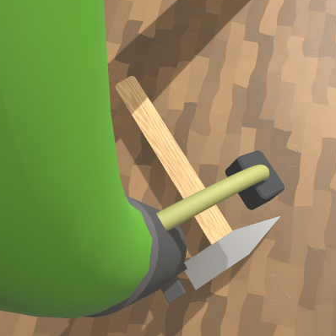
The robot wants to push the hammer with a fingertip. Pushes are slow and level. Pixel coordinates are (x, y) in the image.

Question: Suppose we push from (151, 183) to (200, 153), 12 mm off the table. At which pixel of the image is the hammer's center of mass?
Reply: (220, 240)

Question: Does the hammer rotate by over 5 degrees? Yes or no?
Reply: Yes
